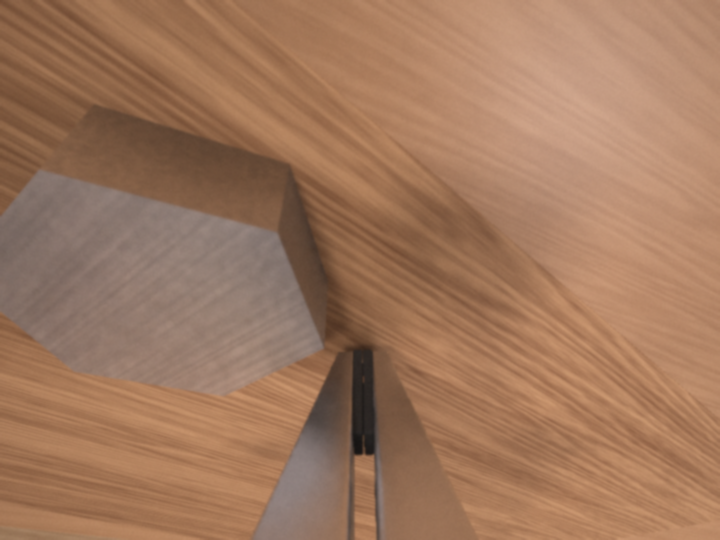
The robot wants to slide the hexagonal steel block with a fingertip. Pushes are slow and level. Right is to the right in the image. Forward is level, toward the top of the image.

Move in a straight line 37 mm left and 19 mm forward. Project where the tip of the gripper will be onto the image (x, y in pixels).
[216, 323]

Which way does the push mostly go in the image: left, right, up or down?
left

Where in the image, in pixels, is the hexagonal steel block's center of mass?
[171, 277]

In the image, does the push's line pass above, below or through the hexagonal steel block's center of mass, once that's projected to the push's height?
Below it

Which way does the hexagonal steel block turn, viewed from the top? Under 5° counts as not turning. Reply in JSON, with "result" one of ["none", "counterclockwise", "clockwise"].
{"result": "clockwise"}
